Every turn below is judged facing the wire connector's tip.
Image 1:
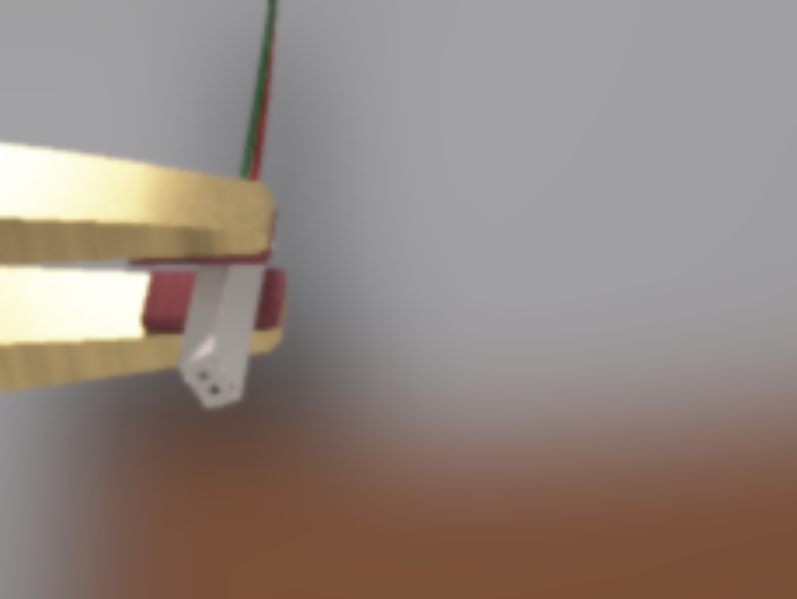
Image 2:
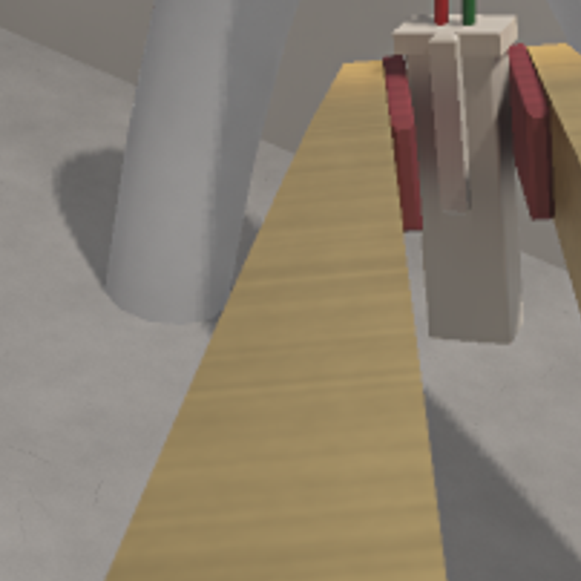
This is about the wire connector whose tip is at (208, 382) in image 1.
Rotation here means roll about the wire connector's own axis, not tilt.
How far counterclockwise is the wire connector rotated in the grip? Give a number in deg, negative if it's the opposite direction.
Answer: 21
